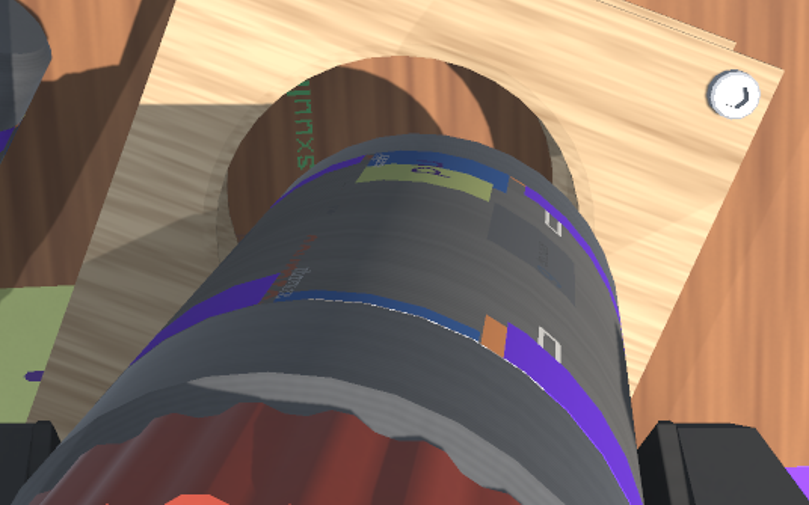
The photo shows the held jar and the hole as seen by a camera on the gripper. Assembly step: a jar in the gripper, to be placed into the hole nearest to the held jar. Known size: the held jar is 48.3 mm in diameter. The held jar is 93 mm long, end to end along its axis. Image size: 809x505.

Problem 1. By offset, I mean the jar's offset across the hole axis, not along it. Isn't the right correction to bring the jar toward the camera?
Yes
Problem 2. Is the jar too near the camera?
No
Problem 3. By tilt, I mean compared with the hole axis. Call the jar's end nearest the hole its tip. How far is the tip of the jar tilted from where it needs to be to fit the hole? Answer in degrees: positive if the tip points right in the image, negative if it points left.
+10°
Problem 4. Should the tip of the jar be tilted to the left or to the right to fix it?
The tip should be tilted to the left.
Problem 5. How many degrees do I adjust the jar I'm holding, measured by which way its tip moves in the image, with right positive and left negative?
-10°
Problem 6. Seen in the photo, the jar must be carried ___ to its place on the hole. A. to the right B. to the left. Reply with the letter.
B
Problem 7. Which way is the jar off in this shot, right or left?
It's off to the right.
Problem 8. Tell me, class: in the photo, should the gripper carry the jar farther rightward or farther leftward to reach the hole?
It should carry it farther leftward.
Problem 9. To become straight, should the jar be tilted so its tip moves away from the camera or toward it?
It should be tilted so its tip moves toward the camera.
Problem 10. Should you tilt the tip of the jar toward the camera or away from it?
toward
